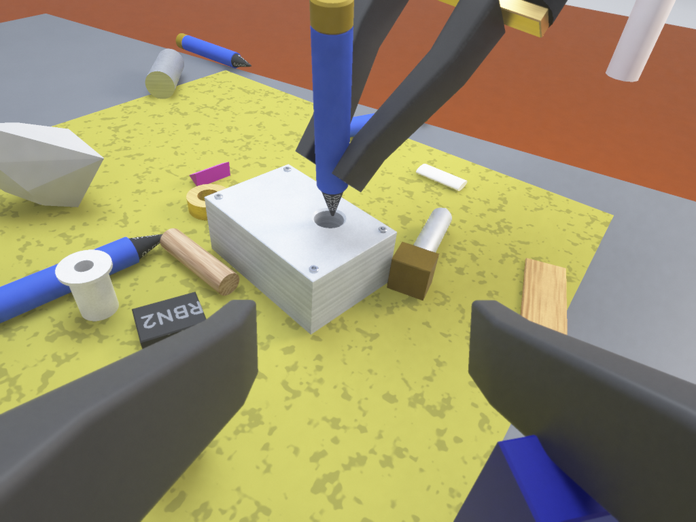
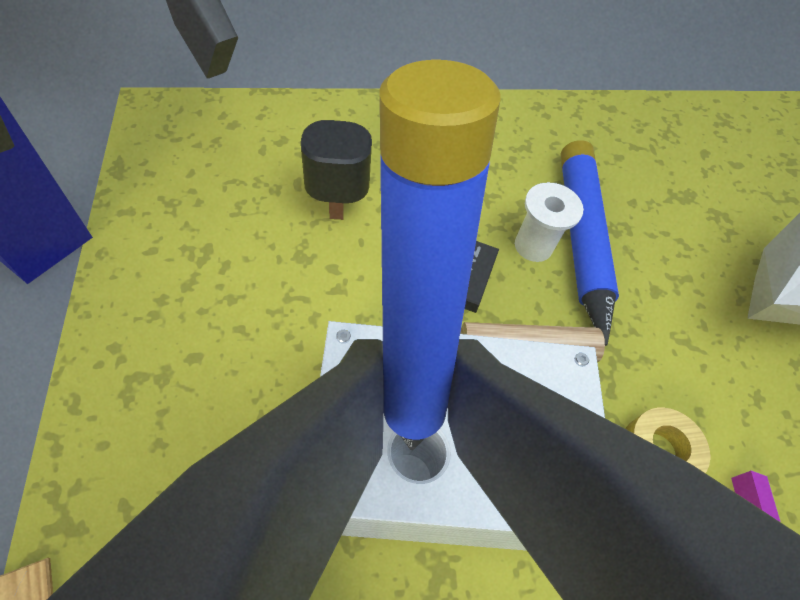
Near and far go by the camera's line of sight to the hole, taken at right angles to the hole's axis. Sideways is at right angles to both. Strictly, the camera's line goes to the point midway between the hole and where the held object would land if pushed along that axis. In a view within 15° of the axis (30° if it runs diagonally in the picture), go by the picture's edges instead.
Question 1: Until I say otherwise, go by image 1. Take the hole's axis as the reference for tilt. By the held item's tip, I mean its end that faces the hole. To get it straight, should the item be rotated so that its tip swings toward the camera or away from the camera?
Toward the camera
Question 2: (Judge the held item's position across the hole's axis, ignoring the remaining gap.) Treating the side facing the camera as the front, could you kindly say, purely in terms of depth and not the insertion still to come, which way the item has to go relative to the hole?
Toward the back
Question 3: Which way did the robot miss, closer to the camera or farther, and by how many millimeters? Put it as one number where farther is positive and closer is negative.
-1.6 mm
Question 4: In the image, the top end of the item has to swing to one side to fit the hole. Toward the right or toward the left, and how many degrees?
Toward the right, 3°
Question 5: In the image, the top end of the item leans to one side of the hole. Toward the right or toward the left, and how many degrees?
Toward the left, 3°
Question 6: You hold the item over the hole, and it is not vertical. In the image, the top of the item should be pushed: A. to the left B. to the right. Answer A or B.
B
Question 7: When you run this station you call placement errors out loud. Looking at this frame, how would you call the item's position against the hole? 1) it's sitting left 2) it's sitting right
2
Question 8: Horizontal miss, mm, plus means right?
1.8 mm
